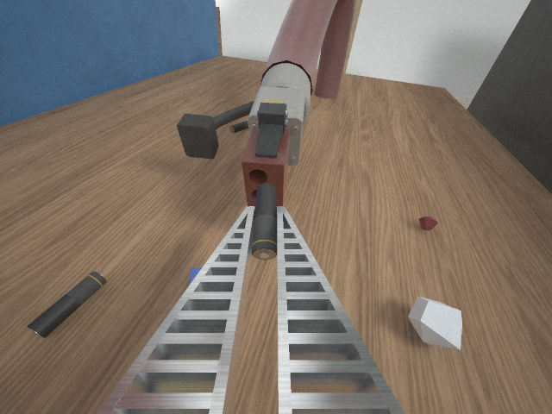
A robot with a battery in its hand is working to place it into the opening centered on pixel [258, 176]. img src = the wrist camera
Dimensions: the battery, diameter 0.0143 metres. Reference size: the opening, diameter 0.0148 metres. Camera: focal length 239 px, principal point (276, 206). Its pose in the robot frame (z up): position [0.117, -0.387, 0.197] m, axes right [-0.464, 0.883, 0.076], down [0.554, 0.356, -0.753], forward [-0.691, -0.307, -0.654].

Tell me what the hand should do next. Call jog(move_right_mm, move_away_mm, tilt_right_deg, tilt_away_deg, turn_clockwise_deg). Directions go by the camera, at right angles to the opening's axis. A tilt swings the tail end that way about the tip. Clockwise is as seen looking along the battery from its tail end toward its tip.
jog(-8.1, 7.2, -7, 0, 0)
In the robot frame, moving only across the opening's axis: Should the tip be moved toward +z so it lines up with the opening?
no
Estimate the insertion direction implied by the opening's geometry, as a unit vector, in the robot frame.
[-0.92, -0.36, 0.14]
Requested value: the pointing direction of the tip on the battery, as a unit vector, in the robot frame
[-0.87, -0.47, 0.15]
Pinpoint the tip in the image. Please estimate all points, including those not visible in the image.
(266, 190)
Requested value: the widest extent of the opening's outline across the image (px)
19
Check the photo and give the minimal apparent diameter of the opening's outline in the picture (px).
14
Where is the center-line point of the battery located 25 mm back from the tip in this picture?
(265, 219)
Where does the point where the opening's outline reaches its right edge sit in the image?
(267, 179)
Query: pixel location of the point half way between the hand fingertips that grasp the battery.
(266, 214)
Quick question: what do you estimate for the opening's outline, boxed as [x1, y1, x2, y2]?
[249, 169, 267, 184]
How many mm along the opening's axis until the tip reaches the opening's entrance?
19 mm
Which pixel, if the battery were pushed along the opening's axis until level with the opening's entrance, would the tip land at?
(270, 172)
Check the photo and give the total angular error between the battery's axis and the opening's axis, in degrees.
7
